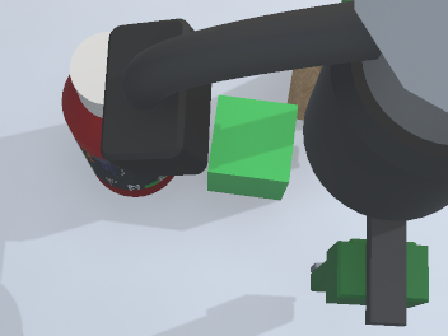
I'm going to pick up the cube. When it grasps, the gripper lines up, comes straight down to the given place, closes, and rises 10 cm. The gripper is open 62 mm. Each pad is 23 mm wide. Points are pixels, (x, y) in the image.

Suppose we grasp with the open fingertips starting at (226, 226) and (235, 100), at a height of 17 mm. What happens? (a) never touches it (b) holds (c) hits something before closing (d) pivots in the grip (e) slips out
b
